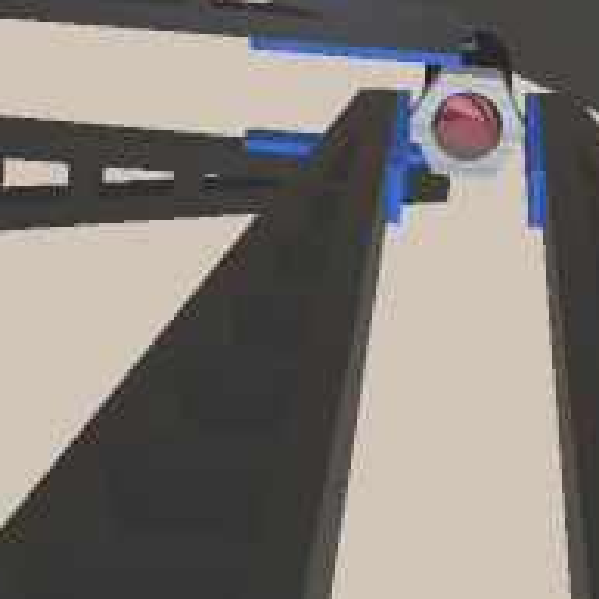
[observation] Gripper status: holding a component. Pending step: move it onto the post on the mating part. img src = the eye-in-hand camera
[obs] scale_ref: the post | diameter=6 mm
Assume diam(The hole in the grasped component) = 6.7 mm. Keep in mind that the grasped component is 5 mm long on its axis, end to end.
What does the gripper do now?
Shift the component 3 mm down in the image. Then slide it straight on.
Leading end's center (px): (467, 114)
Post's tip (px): (465, 146)
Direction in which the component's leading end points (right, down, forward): [0.05, -0.15, 0.99]
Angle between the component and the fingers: 5°
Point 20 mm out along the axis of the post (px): (462, 201)
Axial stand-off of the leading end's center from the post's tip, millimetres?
Can't tell exactly when looking along the axis: probably 0 to 11 mm. A look from the side would help.
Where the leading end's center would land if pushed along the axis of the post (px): (467, 114)
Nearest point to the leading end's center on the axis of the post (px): (465, 146)
